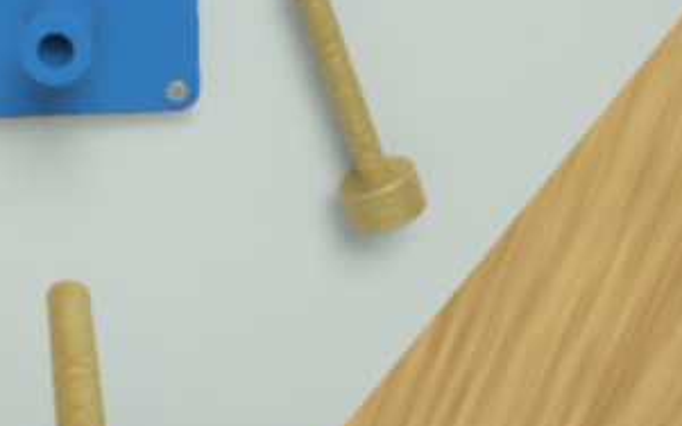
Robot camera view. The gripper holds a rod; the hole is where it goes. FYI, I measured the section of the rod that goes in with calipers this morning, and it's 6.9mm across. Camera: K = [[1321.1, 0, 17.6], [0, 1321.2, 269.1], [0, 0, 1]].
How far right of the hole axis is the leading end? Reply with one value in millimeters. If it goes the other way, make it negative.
11.0

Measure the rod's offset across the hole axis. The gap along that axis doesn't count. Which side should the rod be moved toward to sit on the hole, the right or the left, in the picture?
left

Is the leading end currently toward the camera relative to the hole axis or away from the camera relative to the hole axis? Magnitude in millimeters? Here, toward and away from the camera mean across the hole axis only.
away, 12.3 mm

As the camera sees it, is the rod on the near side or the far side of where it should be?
the far side

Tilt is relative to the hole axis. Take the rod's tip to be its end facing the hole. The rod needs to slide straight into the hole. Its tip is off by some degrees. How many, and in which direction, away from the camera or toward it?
7.2 degrees, toward the camera.

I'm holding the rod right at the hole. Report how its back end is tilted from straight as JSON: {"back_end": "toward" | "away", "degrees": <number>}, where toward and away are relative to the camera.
{"back_end": "away", "degrees": 7.2}
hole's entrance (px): x=55, y=50
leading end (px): x=68, y=297
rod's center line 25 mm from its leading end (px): x=78, y=403
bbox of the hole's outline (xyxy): [36, 32, 74, 68]
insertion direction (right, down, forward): [0.11, -0.45, 0.89]
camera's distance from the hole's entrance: 27.7 cm
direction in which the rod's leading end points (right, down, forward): [-0.03, -0.58, 0.81]
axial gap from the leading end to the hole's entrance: 81.4 mm
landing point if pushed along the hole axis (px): x=95, y=116
